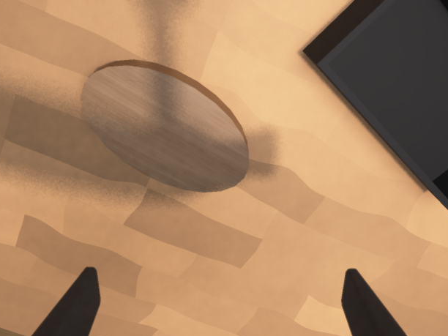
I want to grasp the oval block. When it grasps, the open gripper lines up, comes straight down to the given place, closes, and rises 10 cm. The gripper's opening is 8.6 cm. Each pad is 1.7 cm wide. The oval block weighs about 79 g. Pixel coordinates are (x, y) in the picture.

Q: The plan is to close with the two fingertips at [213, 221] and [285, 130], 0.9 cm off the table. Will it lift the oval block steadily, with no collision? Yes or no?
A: No
